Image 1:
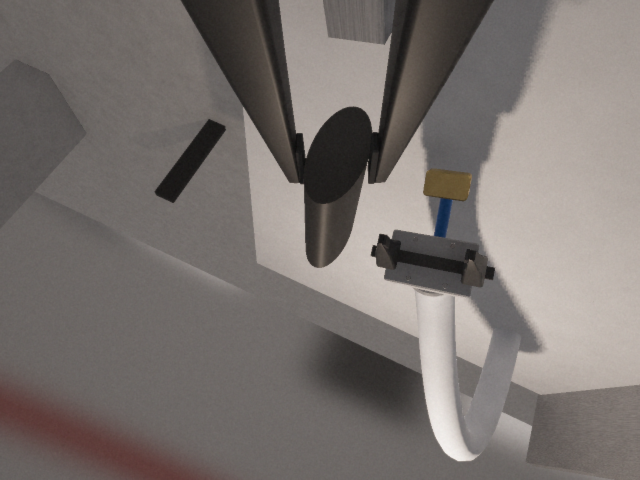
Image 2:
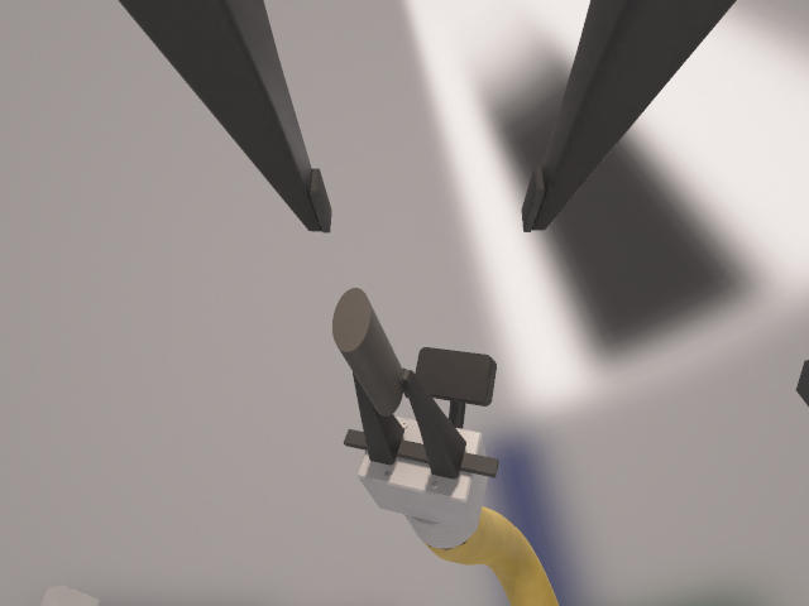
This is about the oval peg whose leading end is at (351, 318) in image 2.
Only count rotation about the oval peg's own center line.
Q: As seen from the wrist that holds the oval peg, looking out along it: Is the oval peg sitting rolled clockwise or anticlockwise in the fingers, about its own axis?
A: Clockwise
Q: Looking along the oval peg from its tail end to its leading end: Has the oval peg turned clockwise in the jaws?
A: Yes
